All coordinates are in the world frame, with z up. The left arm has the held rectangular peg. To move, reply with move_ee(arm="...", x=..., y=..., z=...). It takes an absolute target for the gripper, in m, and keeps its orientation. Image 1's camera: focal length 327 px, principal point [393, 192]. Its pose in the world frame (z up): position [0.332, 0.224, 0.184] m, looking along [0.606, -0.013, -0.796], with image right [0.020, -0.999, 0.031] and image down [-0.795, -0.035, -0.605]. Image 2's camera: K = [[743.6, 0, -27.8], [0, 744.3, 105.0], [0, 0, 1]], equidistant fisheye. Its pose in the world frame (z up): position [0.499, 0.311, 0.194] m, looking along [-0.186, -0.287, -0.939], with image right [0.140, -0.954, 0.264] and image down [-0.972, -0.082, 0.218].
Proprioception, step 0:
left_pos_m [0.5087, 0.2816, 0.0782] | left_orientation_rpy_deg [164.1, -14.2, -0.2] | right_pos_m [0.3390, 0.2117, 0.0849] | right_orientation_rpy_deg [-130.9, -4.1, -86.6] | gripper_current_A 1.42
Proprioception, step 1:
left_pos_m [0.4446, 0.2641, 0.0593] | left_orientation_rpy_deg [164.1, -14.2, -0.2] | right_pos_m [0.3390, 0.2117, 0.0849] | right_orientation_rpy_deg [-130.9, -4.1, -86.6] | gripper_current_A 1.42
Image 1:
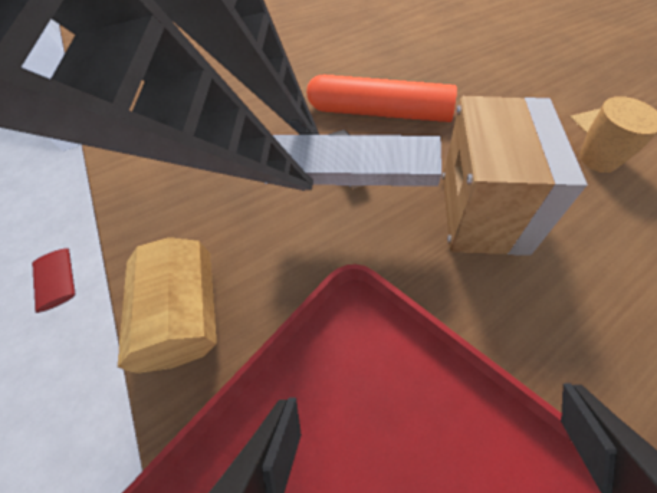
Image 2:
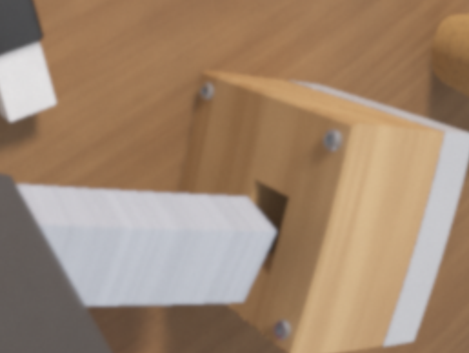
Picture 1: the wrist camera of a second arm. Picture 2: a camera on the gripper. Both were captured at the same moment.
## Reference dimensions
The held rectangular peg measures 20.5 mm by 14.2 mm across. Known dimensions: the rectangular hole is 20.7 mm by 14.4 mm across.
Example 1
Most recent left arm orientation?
[164.1, -14.2, -0.2]
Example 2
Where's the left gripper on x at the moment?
0.4446
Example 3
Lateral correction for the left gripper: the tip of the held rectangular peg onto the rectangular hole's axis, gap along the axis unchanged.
move_ee(arm="left", x=0.4468, y=0.2641, z=0.0497)
